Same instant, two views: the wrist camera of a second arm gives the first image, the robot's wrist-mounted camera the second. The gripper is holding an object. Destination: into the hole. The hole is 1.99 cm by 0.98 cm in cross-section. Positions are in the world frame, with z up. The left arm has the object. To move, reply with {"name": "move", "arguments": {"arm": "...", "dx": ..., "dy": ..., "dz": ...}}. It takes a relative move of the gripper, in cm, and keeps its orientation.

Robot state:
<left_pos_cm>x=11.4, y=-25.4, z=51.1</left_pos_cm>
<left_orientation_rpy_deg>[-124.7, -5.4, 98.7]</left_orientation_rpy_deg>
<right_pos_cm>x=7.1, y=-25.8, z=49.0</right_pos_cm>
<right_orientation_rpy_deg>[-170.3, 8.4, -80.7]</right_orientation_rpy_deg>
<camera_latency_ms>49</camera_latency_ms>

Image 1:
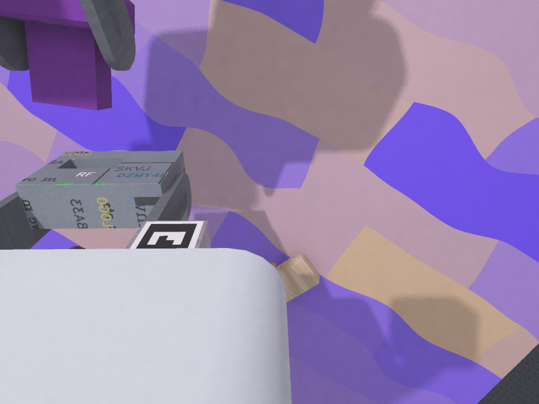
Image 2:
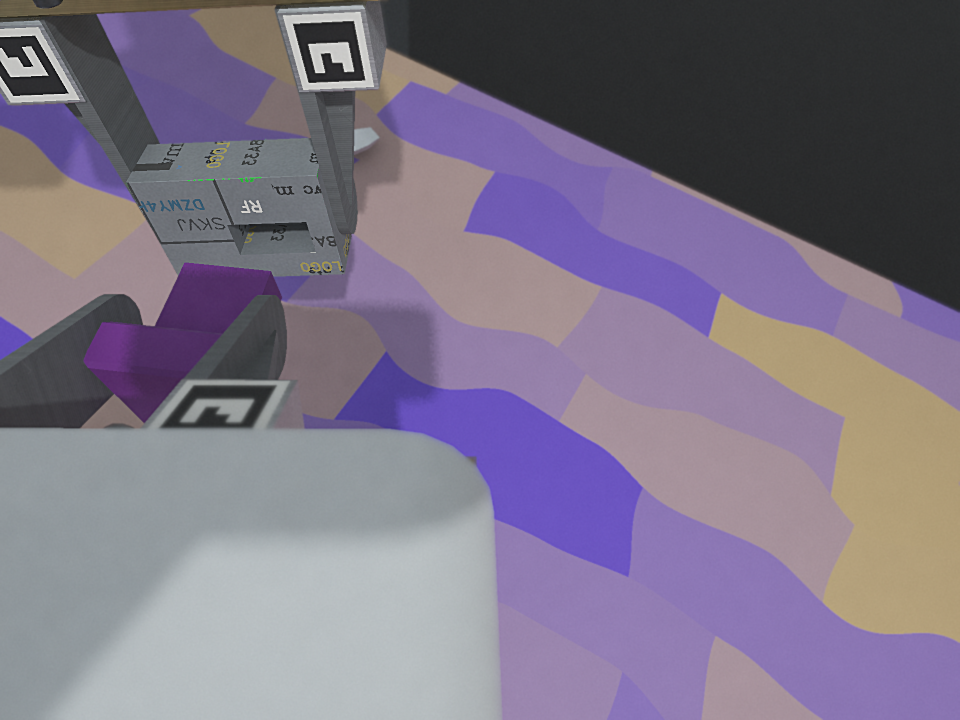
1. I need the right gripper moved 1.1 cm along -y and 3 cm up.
{"name": "move", "arguments": {"arm": "right", "dx": 0.0, "dy": -1.1, "dz": 3.0}}

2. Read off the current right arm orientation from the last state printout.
[-170.3, 8.4, -80.7]
